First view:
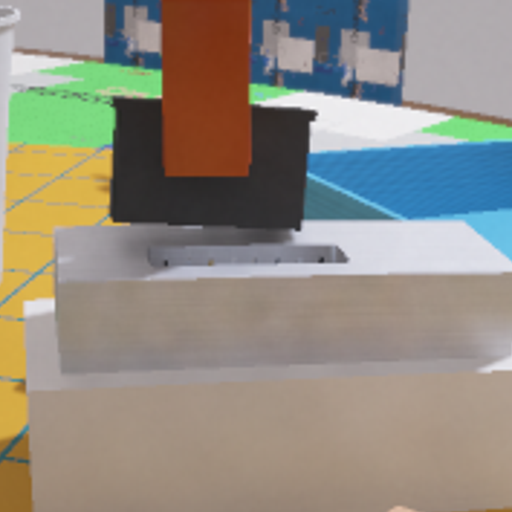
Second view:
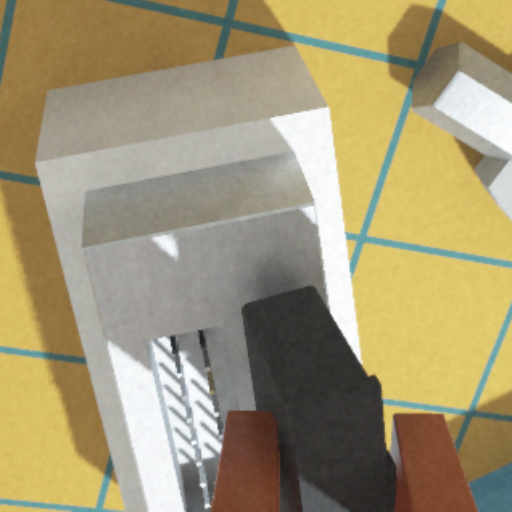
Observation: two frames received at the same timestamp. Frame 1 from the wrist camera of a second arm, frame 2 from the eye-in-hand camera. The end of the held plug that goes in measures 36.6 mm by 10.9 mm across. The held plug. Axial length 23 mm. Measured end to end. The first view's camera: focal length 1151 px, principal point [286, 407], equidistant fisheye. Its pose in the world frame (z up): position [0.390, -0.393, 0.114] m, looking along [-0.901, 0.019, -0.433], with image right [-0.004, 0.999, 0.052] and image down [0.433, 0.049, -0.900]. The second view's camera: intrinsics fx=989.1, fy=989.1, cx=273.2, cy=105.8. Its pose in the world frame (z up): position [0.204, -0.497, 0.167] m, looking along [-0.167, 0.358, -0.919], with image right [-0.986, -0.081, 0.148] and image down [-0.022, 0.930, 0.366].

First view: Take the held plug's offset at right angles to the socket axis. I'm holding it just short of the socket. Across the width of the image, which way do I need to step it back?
To the right.
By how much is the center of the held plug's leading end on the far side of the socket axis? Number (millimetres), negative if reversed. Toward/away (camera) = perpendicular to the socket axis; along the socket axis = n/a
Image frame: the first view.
12
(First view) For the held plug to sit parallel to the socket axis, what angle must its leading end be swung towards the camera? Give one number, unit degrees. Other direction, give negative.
-9
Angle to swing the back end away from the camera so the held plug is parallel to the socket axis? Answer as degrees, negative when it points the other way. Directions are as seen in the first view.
-9
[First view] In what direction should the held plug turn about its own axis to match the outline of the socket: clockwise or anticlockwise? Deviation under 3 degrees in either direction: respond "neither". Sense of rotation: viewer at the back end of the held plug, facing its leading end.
neither
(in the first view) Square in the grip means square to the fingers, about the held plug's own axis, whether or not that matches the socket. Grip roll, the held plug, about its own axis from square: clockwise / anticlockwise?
Anticlockwise
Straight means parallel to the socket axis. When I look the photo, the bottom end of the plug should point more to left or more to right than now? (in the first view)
right
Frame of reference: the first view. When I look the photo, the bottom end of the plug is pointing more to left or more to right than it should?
left
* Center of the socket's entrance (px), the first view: [247, 254]
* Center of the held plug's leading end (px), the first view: [204, 222]
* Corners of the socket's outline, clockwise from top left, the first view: [143, 247], [336, 243], [352, 262], [150, 267]
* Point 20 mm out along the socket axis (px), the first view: [251, 148]
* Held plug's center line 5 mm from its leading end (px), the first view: [206, 196]
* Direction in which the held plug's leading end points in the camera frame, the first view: [-0.08, 0.95, 0.29]
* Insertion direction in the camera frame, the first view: [-0.05, 0.90, 0.43]
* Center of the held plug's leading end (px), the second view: [290, 394]
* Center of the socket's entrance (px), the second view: [206, 435]
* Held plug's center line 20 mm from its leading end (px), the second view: [339, 495]
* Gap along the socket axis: 2 mm
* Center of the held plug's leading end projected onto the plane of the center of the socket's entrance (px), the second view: [288, 385]
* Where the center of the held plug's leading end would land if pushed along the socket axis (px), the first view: [204, 233]
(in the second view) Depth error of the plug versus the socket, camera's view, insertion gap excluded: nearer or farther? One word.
nearer
